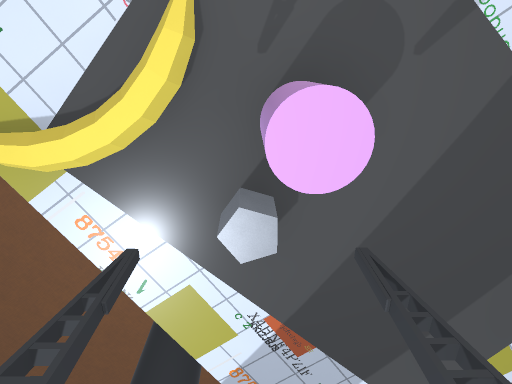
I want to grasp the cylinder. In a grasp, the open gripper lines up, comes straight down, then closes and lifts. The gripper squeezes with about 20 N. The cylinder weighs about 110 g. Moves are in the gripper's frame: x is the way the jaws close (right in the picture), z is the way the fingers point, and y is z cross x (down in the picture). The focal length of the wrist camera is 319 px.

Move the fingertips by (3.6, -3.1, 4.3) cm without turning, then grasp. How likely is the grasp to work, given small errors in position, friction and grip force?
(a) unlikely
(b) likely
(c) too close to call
c

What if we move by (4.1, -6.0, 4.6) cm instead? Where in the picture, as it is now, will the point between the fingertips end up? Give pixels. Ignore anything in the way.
(342, 75)

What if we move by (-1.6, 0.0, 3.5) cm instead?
(212, 213)
